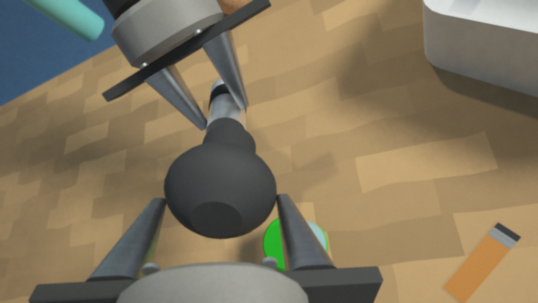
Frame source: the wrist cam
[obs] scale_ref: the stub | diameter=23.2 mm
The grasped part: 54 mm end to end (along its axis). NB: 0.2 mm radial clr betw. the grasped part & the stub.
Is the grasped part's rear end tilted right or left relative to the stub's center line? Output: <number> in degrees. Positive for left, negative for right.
5

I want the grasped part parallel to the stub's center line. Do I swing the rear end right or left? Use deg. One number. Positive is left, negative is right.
-5
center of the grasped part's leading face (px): (229, 147)
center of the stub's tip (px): (226, 134)
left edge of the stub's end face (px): (205, 133)
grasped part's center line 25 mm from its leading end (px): (224, 175)
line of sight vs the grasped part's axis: 35°
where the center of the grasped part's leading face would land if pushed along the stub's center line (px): (229, 136)
